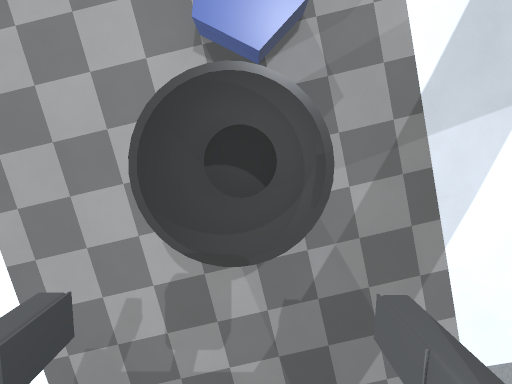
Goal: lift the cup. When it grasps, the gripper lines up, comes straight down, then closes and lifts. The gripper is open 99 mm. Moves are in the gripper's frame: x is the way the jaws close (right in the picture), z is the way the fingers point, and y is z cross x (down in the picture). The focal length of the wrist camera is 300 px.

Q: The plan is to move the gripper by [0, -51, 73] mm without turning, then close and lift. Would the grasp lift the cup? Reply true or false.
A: true

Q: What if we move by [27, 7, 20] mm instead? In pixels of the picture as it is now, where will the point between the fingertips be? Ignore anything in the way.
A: [296, 305]

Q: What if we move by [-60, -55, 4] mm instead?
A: [35, 143]

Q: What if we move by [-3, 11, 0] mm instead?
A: [216, 346]
